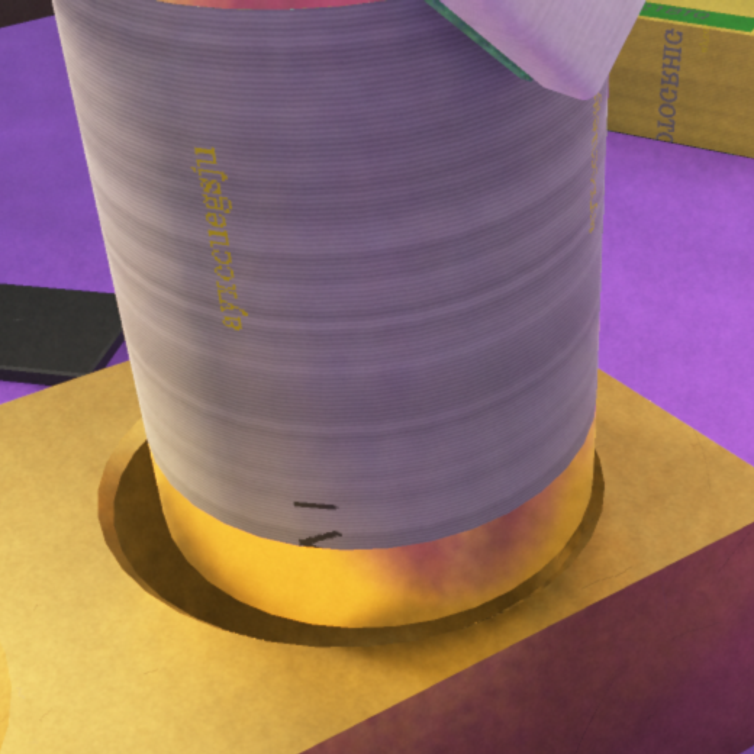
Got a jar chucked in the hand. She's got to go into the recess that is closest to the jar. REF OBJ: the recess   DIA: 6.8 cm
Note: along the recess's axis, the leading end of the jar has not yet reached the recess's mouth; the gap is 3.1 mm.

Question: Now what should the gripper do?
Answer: Tilt the jar's top 2 deg to the right and 6 deg further from the camera, pivoting on its bottom. Shift the jar 3.7 mm to the left and 5.2 mm further from the camera. Then push it straight in.
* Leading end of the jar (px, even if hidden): (377, 477)
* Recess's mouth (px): (350, 474)
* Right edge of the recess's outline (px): (586, 465)
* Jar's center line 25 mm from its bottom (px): (364, 331)
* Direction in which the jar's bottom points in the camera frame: [0.07, 0.78, 0.62]
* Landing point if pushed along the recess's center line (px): (377, 495)
